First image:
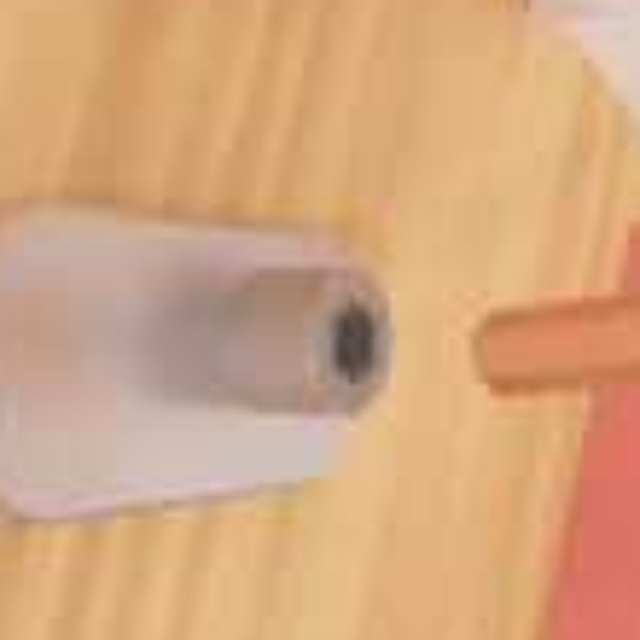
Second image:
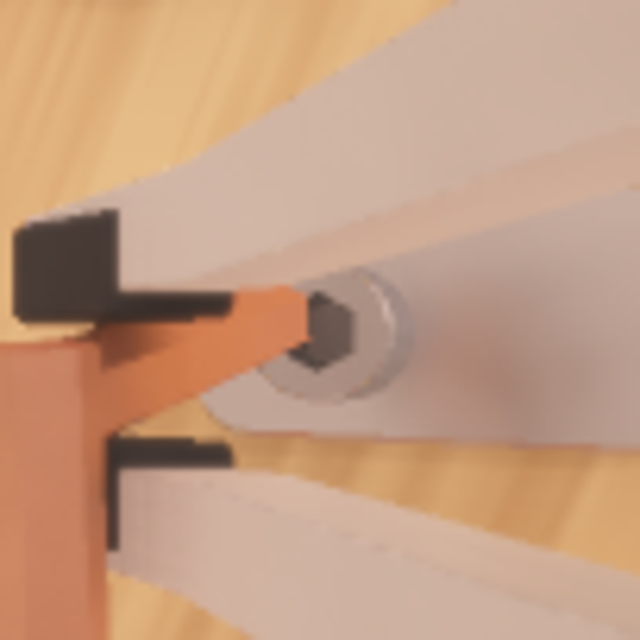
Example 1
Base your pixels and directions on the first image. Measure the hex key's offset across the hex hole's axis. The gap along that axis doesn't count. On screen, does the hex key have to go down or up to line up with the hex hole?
Up

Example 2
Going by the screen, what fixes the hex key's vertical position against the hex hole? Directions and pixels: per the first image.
Bring it higher

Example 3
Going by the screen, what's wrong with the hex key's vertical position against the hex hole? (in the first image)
It's low

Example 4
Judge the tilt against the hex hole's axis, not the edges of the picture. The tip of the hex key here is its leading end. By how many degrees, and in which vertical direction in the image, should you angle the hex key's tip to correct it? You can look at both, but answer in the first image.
7° up
